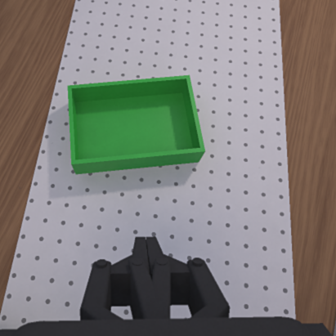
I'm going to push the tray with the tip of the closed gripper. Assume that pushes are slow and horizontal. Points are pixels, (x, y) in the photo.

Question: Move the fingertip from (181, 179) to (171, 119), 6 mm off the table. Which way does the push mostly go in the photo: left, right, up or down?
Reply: up

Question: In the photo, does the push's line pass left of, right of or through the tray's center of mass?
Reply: Right of it

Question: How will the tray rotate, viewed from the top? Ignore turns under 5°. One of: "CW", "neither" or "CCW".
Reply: CCW
